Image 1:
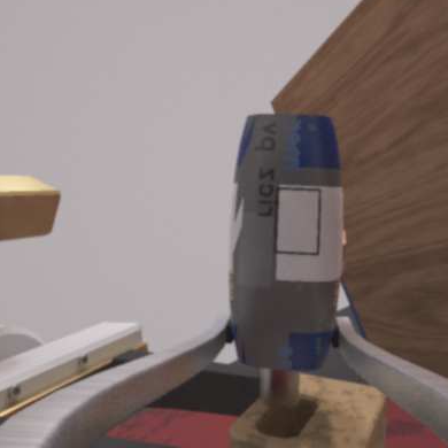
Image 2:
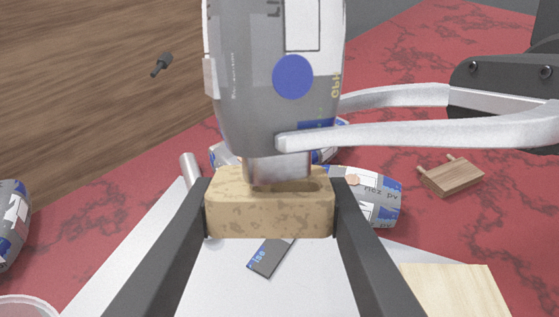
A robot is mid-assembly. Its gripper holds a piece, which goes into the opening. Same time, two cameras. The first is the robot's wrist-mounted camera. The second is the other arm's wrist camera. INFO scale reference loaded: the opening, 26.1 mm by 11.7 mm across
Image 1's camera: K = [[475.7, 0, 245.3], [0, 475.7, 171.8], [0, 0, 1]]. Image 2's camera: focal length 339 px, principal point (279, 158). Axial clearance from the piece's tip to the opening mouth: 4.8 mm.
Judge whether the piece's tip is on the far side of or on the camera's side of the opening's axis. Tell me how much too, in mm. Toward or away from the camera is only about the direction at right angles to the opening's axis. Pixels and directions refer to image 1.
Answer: Far side, 4.6 mm
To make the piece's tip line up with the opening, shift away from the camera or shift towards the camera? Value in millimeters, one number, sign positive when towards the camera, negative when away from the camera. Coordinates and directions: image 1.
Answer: 4.6
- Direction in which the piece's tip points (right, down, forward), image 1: [-0.04, 1.00, -0.03]
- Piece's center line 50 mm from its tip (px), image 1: (285, 225)
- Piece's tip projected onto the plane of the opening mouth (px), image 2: (277, 189)
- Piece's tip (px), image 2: (277, 177)
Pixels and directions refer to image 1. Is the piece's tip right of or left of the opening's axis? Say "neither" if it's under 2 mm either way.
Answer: Left
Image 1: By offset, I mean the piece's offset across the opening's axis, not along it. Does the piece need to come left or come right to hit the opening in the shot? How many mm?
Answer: Right, 3.0 mm
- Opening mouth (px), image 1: (289, 413)
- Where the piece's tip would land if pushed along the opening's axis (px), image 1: (279, 405)
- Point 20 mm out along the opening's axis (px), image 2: (286, 135)
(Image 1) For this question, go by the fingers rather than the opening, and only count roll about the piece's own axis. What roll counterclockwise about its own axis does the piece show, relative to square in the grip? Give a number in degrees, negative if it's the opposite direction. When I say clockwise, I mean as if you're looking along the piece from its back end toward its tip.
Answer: 1
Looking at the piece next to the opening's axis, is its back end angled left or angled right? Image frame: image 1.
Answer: Right
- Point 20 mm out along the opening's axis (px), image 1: (289, 344)
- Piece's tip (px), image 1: (279, 389)
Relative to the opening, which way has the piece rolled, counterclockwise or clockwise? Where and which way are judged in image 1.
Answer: Counterclockwise
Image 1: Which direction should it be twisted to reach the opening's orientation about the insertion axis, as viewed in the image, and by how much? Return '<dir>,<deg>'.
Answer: clockwise,21
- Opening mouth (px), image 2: (285, 184)
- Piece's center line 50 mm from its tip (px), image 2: (273, 34)
